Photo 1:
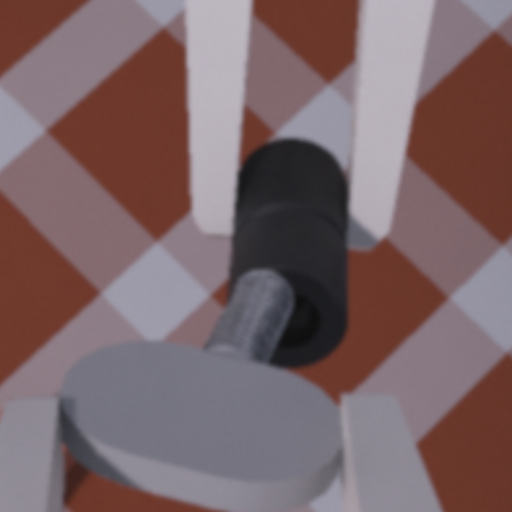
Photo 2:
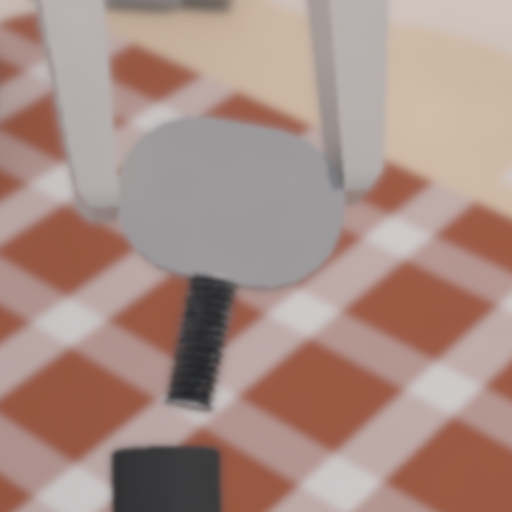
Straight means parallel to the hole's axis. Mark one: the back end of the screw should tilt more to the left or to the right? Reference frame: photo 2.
left
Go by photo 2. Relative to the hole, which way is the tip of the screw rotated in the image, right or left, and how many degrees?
Left, 13 degrees
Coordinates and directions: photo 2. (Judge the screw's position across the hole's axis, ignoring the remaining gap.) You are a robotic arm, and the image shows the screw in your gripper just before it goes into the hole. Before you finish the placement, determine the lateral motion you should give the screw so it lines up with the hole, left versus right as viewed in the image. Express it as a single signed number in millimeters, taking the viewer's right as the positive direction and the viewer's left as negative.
-2 mm
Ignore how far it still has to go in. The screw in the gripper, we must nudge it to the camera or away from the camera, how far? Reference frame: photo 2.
Away from the camera, 4 mm.
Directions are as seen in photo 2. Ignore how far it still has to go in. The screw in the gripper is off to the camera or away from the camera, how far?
To the camera, 4 mm.
